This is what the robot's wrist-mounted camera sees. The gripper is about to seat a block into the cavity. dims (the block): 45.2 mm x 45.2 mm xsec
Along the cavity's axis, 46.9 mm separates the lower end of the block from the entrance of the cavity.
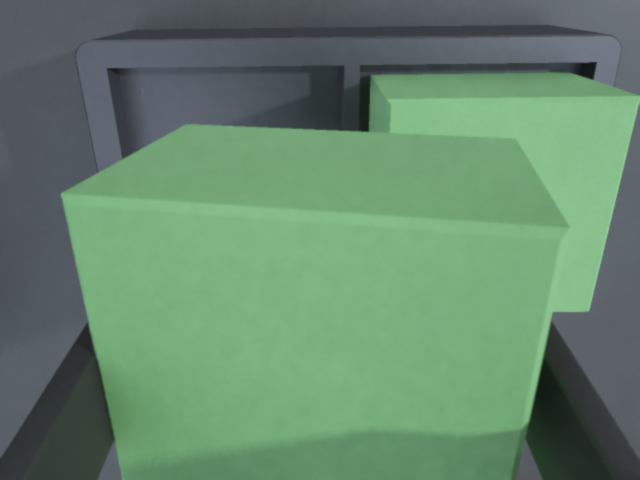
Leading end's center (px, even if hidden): (340, 274)
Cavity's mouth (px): (234, 179)
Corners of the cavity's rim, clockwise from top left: (106, 68), (344, 65), (342, 273), (142, 276)
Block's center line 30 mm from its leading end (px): (300, 408)
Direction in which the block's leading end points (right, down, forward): [0.18, -0.41, 0.89]
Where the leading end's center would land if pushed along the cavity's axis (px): (331, 177)
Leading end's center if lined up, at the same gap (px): (194, 277)
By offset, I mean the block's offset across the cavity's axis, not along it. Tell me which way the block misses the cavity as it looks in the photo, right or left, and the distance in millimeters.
Right, 22.3 millimeters
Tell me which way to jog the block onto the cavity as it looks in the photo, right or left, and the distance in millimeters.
Left, 22.3 millimeters
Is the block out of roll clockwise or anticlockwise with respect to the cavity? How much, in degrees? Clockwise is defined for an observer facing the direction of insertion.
Clockwise, 0.6 degrees
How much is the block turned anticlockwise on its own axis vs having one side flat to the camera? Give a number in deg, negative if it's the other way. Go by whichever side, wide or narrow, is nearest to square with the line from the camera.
13.7
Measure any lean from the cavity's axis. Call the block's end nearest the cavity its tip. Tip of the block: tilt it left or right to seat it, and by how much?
Left by 10.6°
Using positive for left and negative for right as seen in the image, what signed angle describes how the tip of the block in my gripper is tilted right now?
-10.6°
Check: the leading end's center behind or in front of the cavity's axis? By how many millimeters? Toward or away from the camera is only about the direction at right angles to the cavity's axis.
In front, 4.7 mm
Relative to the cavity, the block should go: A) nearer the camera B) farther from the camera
B
